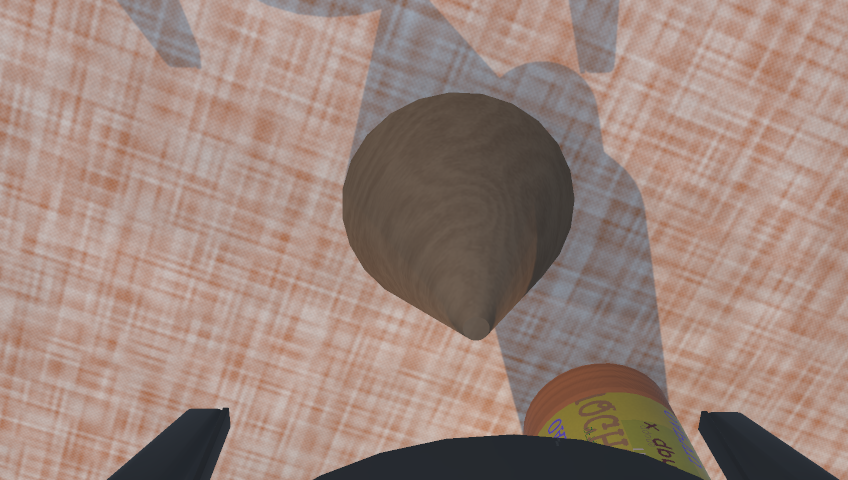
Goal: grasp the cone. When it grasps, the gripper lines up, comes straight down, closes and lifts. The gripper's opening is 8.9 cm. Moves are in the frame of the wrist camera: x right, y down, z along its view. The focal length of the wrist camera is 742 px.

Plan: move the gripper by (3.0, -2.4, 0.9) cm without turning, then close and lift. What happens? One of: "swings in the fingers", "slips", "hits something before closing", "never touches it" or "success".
success
